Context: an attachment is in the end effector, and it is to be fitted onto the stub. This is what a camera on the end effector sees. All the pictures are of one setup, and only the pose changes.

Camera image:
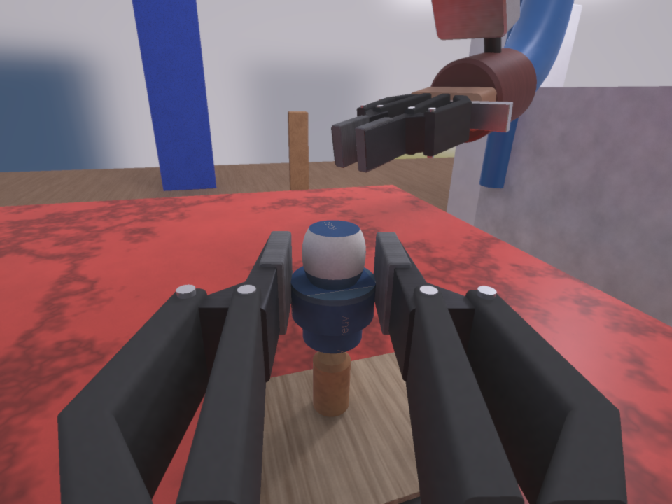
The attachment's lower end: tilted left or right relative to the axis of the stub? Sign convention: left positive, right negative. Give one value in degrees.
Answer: 0.0
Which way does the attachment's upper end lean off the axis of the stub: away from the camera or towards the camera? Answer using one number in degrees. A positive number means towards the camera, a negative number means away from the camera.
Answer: 0.0
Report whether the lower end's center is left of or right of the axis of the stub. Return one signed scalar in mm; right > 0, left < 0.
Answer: 0.0
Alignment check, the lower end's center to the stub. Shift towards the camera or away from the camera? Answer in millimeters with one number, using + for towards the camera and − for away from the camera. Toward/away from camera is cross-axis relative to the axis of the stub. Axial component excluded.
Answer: 0.0
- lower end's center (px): (332, 335)
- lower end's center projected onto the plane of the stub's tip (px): (331, 355)

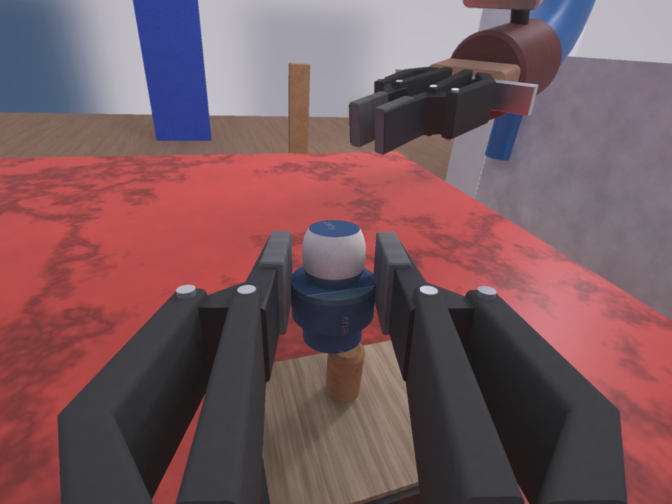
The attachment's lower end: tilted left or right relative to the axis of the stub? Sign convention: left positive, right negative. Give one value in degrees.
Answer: -3.1
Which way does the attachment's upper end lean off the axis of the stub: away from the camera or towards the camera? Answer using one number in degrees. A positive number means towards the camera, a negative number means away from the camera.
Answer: -6.2
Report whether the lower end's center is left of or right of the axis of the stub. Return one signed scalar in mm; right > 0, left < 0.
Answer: -6.5
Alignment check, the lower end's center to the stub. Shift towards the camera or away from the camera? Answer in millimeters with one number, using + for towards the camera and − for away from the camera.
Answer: -3.8
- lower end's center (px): (332, 335)
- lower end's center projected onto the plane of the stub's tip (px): (330, 352)

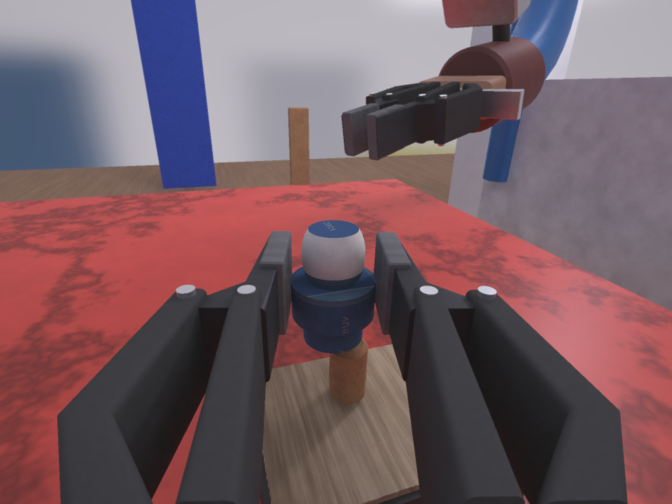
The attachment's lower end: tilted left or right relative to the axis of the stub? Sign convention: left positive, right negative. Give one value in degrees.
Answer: -0.4
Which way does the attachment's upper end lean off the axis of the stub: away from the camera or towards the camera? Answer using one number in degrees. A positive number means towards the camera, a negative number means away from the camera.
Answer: +0.5
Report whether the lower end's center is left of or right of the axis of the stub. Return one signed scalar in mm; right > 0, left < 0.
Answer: -6.6
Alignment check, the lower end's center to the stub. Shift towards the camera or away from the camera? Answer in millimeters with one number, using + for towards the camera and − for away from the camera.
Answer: -0.3
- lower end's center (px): (332, 334)
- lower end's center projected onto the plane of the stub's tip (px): (332, 342)

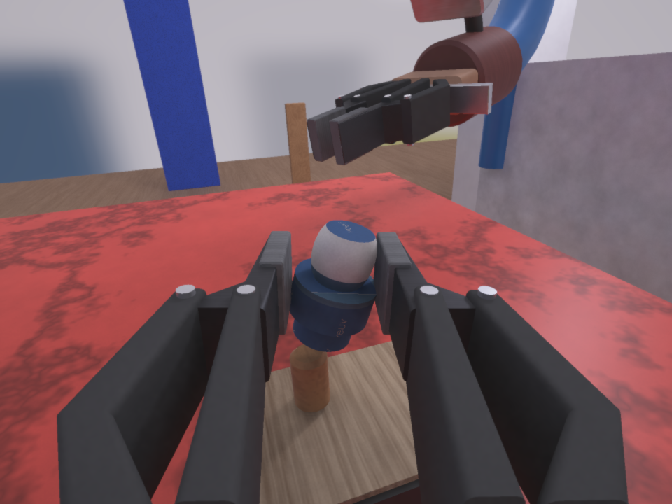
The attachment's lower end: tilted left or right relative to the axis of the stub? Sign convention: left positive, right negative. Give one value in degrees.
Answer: +16.4
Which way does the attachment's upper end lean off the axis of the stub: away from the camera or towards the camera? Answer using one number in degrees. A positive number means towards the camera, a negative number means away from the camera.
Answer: +2.7
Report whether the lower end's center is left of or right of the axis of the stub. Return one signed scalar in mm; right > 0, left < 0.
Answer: +6.2
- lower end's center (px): (321, 331)
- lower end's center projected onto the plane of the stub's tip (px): (322, 352)

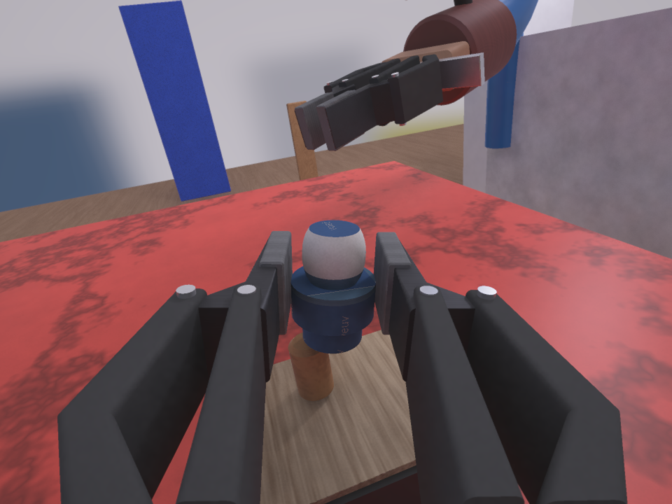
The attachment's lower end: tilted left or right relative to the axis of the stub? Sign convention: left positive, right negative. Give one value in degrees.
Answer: +8.9
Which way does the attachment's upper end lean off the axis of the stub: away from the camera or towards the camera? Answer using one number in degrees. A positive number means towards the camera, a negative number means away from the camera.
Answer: -0.6
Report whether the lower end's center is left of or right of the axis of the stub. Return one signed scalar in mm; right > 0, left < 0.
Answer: +10.8
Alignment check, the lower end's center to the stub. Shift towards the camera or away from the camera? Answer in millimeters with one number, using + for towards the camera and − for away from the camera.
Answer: -2.7
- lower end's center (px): (332, 335)
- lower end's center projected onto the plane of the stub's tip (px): (332, 339)

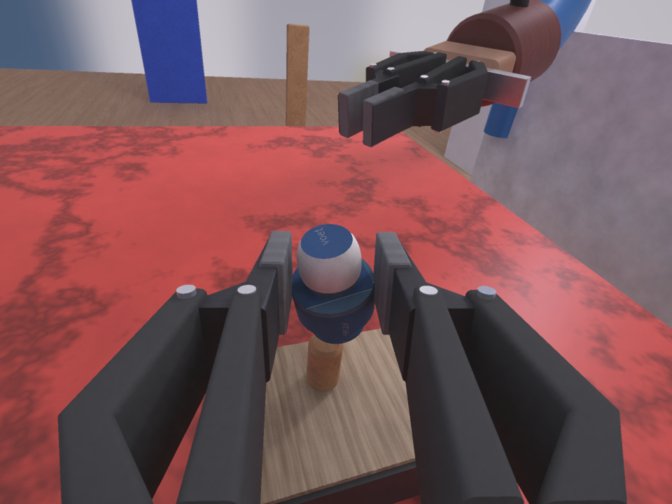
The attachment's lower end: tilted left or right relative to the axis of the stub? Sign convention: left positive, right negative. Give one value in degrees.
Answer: -9.3
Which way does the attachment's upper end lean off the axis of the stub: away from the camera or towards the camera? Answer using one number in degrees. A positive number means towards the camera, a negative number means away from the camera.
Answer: +9.4
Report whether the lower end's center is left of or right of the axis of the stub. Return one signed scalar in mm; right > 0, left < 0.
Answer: +3.9
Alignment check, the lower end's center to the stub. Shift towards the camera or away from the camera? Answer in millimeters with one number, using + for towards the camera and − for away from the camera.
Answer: +0.5
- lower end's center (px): (337, 320)
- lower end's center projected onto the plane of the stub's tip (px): (334, 342)

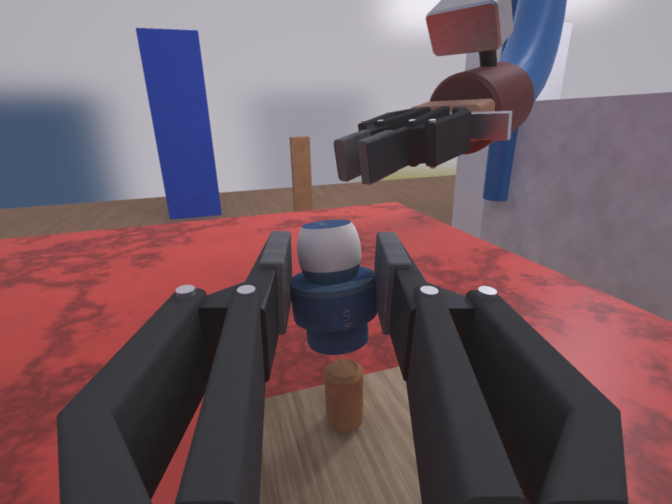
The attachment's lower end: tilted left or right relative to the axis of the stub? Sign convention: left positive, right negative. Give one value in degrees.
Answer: -4.2
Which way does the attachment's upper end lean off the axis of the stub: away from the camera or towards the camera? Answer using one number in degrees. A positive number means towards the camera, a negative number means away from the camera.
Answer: -6.0
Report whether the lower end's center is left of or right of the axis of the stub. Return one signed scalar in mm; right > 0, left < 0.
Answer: -1.9
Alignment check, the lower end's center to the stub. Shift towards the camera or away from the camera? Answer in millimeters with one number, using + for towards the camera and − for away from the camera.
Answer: -0.4
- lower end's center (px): (338, 339)
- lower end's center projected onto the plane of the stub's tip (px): (338, 368)

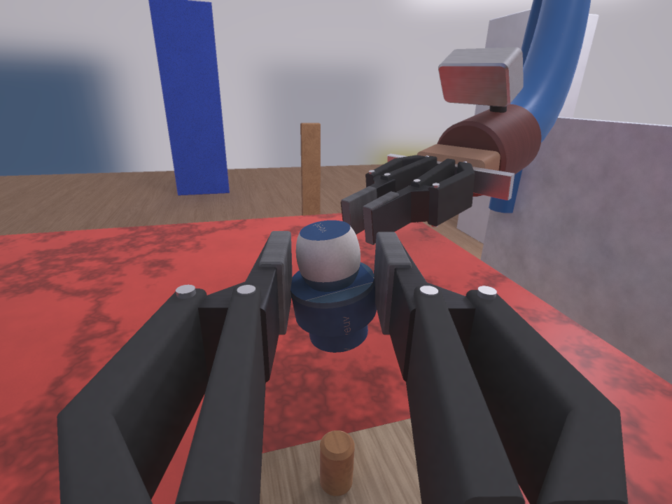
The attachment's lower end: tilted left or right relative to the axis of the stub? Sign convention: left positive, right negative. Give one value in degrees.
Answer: -7.4
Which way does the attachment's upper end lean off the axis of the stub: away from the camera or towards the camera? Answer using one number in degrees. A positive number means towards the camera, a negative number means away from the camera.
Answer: +3.2
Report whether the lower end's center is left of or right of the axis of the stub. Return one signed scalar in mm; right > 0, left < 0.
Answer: -0.7
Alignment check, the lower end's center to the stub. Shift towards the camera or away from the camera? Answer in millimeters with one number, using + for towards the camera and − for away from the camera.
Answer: +4.6
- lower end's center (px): (338, 332)
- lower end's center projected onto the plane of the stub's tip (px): (336, 433)
